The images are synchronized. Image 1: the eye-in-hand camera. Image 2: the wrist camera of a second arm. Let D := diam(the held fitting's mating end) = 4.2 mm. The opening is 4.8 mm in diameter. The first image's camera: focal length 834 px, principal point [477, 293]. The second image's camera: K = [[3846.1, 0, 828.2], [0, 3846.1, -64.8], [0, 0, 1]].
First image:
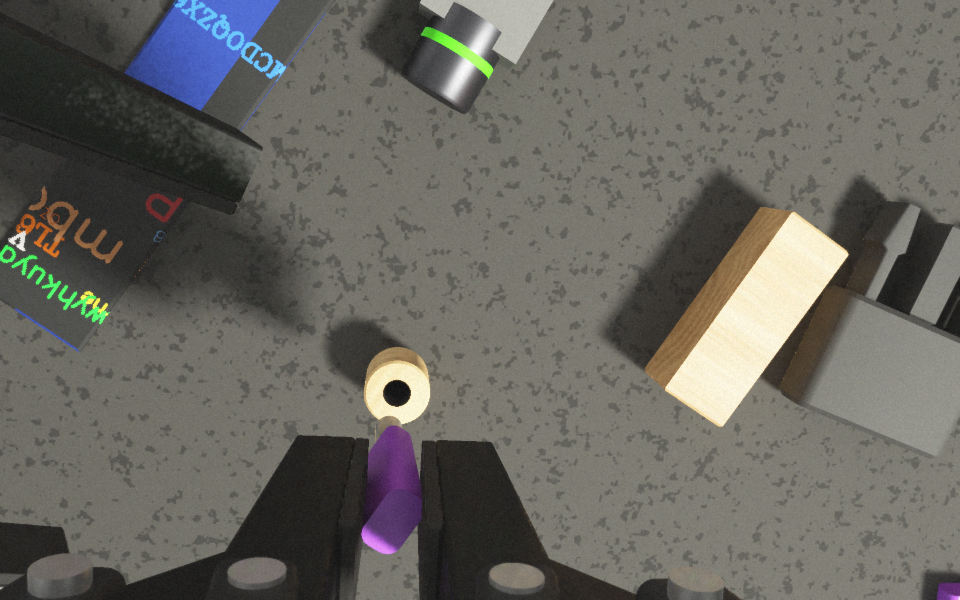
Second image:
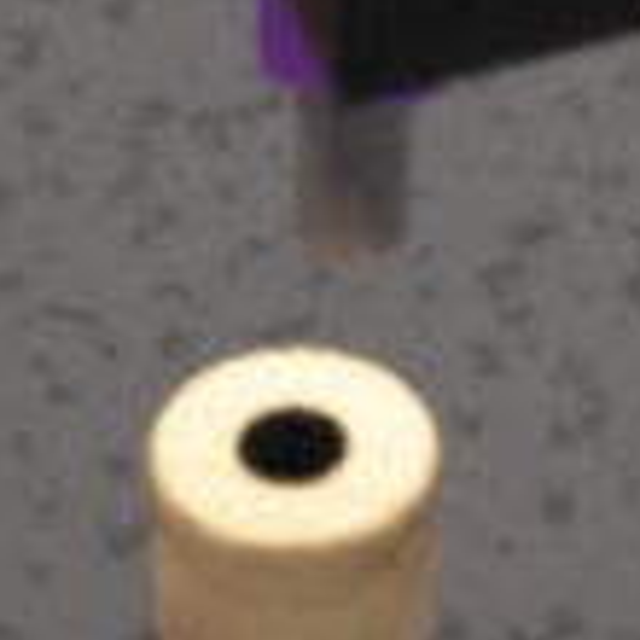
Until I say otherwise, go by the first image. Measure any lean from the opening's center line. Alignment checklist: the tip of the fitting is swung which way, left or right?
left
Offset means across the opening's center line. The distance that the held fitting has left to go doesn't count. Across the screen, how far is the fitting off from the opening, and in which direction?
1 mm to the left
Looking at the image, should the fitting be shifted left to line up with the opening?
No
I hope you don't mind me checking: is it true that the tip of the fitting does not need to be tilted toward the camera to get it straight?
Yes
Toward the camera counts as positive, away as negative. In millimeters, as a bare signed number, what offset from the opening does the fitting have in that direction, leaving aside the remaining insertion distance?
-2
